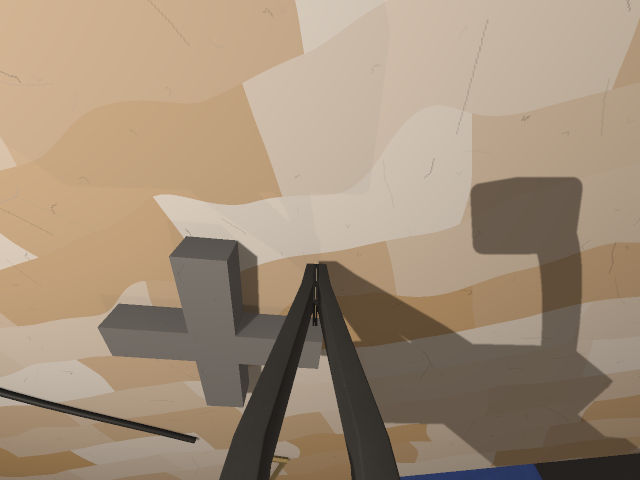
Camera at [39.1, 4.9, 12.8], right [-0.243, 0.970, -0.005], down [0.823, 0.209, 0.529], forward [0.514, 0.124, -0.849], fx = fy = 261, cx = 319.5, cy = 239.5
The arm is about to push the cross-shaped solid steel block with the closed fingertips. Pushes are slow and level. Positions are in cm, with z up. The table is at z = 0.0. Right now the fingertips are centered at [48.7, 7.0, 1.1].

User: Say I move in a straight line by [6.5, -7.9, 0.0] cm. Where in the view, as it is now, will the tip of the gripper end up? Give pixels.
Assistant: [179, 327]

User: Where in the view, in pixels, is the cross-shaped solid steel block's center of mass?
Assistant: [219, 336]

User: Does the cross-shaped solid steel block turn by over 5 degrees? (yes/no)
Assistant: yes

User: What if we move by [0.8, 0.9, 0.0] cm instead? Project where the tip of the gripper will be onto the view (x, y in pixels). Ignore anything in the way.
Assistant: [327, 290]
